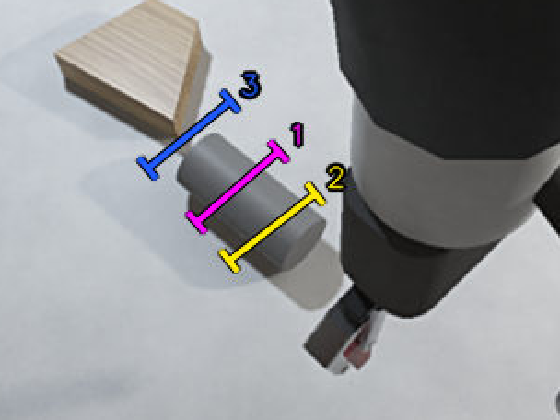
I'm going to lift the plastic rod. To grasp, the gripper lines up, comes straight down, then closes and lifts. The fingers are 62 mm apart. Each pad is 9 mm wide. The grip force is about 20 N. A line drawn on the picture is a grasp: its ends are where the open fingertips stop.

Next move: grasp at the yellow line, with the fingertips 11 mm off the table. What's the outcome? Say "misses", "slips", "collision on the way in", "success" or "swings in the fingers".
success
